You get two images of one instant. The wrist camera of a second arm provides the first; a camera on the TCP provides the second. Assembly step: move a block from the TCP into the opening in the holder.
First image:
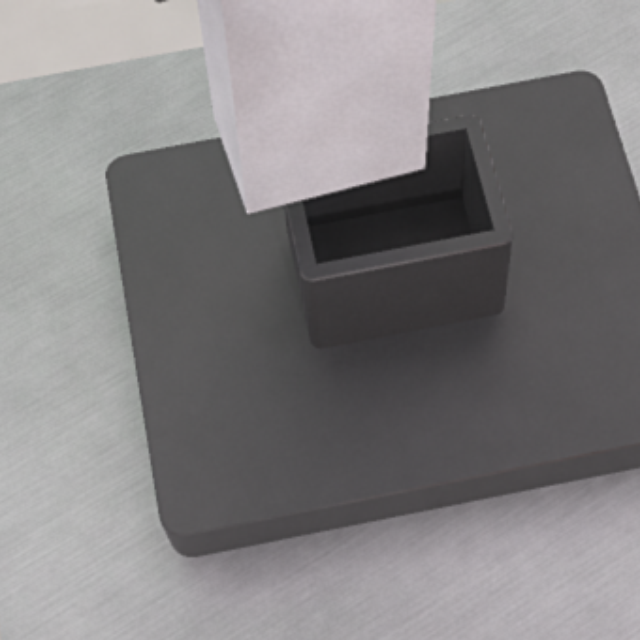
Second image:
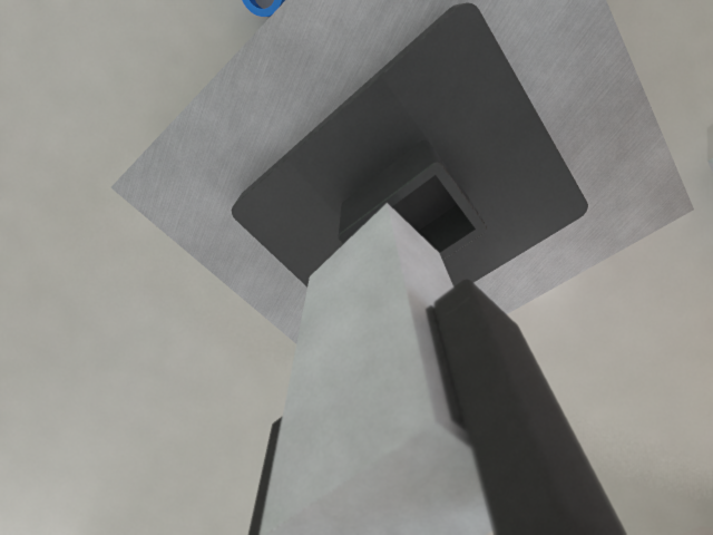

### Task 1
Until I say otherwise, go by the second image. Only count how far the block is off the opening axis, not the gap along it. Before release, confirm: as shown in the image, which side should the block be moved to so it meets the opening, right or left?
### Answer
Right
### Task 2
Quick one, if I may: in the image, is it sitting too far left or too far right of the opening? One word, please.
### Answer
left
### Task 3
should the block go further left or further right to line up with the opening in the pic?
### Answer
further right
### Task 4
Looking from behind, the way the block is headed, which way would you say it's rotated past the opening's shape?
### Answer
Counterclockwise.
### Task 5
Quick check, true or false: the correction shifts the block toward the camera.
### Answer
True
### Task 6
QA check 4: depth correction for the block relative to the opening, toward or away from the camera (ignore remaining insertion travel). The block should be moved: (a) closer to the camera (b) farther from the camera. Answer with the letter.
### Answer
a
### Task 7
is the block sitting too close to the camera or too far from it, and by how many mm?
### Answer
too far from the camera, 1.9 mm
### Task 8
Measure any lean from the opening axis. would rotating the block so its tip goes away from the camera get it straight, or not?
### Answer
no
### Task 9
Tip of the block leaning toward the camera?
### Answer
No
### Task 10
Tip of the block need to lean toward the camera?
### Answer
Yes
